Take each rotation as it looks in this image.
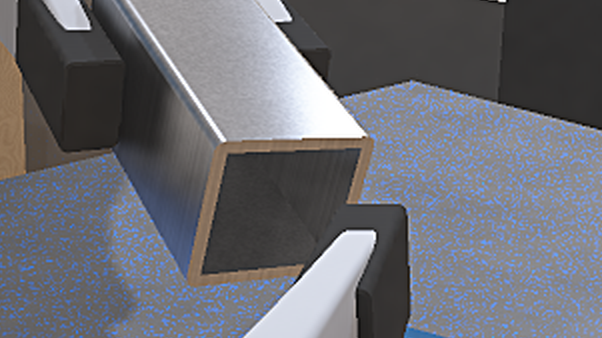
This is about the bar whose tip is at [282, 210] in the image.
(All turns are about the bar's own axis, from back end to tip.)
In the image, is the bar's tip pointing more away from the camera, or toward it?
toward
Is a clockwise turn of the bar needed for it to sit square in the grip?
no
